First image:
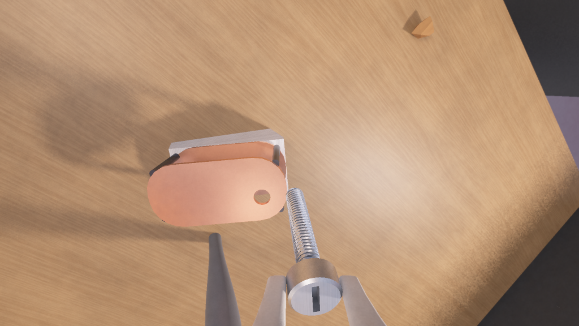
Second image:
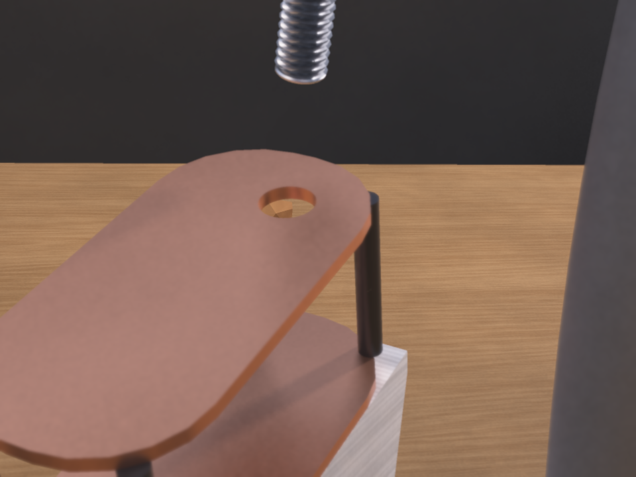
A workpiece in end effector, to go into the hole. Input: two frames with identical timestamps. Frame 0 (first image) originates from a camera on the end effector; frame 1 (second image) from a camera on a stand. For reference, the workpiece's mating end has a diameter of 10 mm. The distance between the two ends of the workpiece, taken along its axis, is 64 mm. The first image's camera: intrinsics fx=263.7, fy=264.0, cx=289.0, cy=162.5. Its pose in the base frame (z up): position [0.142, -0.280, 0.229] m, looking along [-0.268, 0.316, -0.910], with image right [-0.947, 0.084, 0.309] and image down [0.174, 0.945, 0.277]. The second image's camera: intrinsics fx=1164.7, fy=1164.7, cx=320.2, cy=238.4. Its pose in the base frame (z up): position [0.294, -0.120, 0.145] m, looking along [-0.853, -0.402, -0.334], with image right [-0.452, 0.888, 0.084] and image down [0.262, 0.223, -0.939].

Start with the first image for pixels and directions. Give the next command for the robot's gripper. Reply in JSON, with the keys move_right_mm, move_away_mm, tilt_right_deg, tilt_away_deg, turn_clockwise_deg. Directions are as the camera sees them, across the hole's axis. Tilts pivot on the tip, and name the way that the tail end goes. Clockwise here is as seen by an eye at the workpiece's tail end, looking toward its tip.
{"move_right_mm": -18.8, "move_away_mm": 9.8, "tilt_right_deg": -5, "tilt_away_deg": -8, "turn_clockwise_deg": 0}
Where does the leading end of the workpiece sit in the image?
(294, 194)
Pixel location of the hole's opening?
(261, 197)
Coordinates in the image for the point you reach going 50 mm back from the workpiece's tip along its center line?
(309, 266)
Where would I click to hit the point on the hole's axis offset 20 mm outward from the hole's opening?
(259, 213)
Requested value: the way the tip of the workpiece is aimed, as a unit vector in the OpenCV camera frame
[-0.10, -0.45, 0.89]
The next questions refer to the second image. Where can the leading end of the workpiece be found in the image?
(300, 72)
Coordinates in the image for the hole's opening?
(287, 201)
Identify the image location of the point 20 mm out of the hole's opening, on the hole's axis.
(279, 102)
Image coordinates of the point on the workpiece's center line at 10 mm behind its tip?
(306, 23)
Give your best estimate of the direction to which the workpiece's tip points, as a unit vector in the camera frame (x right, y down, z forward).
[-0.11, 0.81, 0.57]
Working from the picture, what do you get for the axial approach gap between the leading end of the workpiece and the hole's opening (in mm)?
15.0 mm
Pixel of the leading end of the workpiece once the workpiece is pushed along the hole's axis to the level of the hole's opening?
(304, 142)
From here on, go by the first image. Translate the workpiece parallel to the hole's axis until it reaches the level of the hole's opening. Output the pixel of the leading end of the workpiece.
(293, 183)
